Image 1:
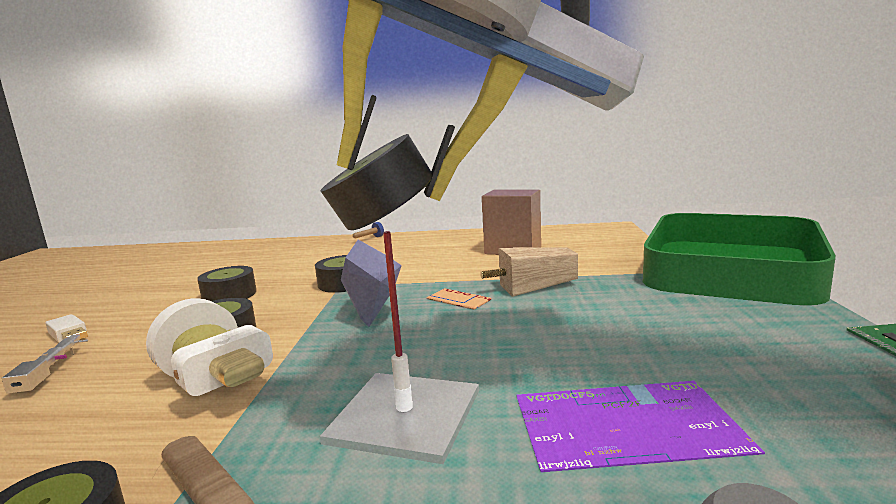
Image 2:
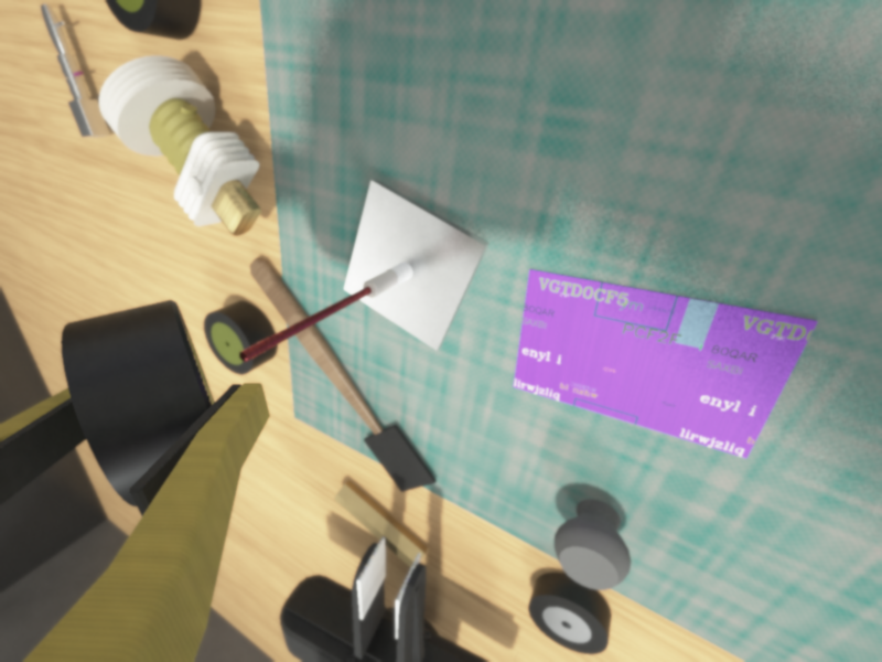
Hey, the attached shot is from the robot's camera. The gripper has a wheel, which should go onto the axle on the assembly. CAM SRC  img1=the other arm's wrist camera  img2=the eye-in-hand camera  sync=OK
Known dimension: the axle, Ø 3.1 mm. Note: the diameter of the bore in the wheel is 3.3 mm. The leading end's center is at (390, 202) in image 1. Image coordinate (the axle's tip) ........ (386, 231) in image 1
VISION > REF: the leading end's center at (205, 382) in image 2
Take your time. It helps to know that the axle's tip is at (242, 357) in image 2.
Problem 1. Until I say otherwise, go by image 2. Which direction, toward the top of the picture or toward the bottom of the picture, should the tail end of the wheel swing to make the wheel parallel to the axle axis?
down

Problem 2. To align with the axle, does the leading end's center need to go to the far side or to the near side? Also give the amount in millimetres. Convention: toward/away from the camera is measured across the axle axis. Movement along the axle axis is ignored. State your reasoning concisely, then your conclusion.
Image 2: leading end at (205, 382), axle at (242, 357)
Image 1: leading end at (390, 202), axle at (386, 231)
Let g be the gap along the axis, d the offset away from image 2's camera, and s the offset downward in image 2
s ≈ 1.2 mm
In image 2 it looks 9.6 mm out along the axis: 0.88 g + 0.48 d = 9.6
In image 1 it looks 2.7 mm across the axis (right is positive): -0.88 d + 0.48 s = 2.7
Solving: g = 12.2 mm, d = -2.4 mm
Final answer: far side, 2.4 mm

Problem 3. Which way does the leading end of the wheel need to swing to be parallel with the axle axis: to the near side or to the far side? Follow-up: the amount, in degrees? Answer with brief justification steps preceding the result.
If it were straight, the wheel would be seen about 66° from end-on
It's seen about 91° from end-on
Its tail end leans 91 - 66 = 25° to the far side, so its leading end points to the near side
Final answer: far side, 25°

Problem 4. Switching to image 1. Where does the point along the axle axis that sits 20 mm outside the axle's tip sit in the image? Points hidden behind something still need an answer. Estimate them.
(382, 183)

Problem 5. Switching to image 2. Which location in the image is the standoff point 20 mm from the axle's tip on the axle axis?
(167, 397)

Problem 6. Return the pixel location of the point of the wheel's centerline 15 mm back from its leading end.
(131, 406)

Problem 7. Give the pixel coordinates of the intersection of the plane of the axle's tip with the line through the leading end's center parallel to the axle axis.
(248, 359)

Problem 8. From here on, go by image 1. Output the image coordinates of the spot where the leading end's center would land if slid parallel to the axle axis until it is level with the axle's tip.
(393, 231)

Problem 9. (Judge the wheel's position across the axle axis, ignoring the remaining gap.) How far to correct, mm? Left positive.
2.7 mm

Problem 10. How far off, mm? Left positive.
-2.7 mm
